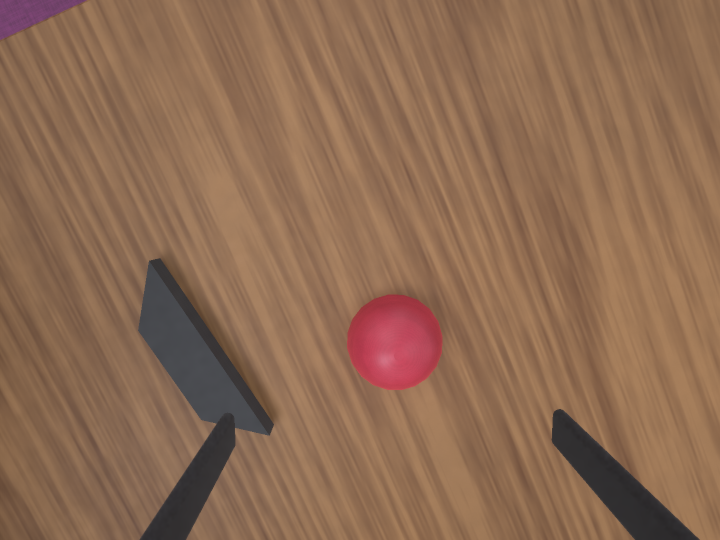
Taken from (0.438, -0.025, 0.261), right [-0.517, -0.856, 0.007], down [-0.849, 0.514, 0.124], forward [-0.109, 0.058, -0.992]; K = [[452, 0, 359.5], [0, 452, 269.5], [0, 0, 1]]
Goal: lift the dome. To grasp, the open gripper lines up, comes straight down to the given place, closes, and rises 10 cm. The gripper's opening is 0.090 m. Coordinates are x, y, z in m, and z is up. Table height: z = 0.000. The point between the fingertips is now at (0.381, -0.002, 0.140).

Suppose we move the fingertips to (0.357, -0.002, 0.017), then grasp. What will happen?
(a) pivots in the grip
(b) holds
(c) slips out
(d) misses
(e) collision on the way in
c

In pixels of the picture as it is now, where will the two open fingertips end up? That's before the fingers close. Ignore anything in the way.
(316, 360) and (477, 358)
